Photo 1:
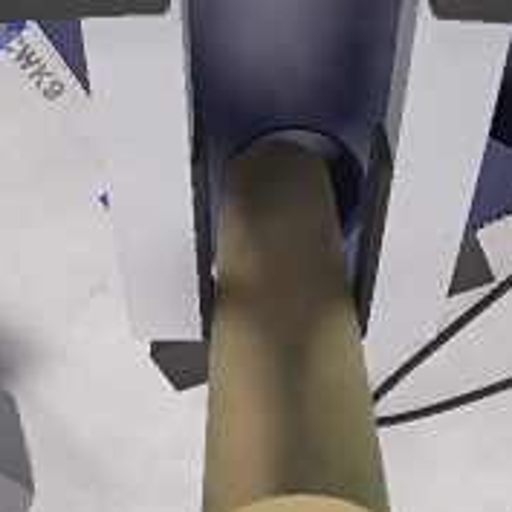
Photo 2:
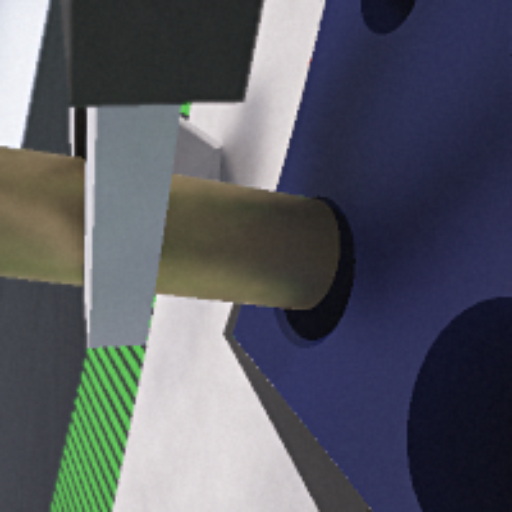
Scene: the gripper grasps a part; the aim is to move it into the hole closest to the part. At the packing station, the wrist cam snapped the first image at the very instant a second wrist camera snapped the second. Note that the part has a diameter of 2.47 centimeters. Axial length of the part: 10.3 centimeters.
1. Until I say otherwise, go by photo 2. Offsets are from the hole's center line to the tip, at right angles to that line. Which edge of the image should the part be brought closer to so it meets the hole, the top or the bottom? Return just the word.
bottom
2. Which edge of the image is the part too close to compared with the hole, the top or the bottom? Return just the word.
top
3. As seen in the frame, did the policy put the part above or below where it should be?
Above
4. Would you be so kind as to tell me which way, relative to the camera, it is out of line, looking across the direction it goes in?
Away from the camera
